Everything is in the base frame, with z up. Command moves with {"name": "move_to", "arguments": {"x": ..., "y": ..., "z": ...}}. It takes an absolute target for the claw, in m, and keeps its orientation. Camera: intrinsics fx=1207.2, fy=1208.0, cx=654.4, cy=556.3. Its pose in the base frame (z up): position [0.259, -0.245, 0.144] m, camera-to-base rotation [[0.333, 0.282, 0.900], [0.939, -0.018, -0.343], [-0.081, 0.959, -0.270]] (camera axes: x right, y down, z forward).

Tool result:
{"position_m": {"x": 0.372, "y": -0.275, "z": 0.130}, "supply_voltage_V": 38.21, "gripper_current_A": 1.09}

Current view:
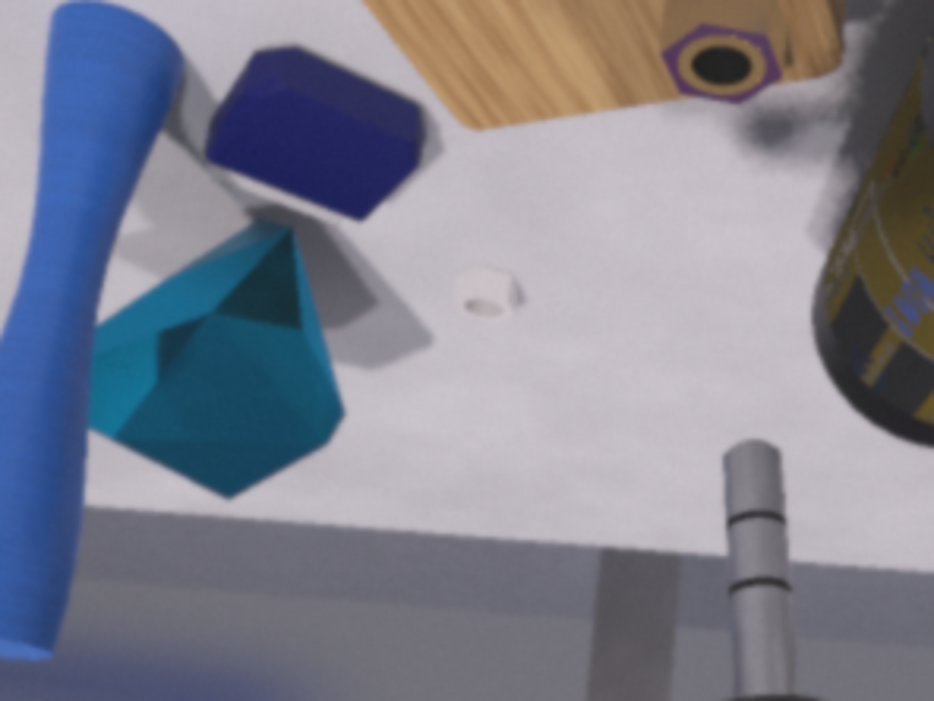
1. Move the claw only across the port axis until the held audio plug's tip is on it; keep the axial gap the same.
{"name": "move_to", "arguments": {"x": 0.366, "y": -0.280, "z": 0.130}}
